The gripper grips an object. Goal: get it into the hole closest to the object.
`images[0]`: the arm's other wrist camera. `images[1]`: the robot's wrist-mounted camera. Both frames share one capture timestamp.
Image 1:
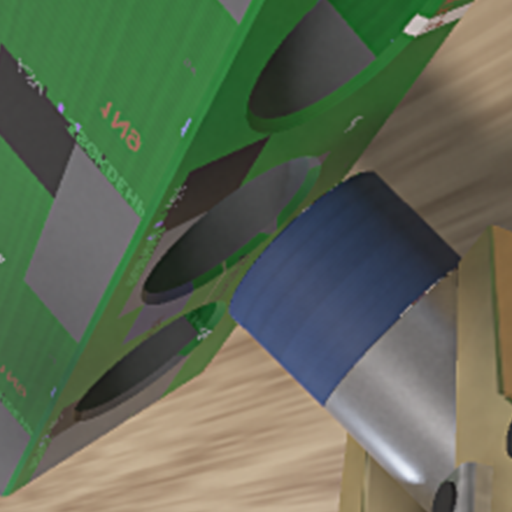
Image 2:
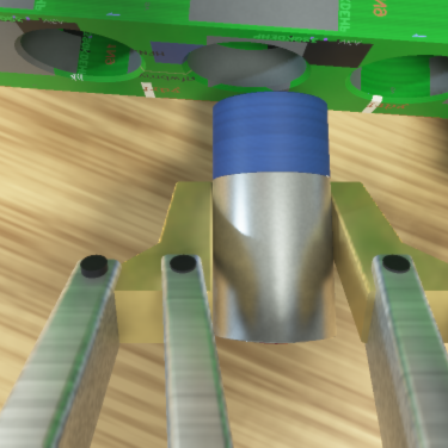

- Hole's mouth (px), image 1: (233, 232)
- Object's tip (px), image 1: (303, 243)
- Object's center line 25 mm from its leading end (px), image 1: (441, 381)
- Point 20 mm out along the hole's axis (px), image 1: (333, 349)
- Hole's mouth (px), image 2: (245, 70)
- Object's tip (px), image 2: (269, 107)
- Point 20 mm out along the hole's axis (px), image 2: (240, 155)
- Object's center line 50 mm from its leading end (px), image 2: (273, 334)
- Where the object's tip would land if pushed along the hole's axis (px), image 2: (271, 76)
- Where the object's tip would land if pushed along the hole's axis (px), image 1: (265, 199)

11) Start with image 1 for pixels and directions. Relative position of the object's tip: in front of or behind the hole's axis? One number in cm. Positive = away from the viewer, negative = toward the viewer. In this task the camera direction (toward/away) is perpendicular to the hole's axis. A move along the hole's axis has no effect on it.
-0.30

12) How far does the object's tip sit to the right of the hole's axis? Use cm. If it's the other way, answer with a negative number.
0.59

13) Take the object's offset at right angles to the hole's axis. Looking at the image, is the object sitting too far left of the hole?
No

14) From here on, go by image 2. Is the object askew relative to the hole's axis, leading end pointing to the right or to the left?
Left

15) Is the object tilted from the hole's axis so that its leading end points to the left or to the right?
Left
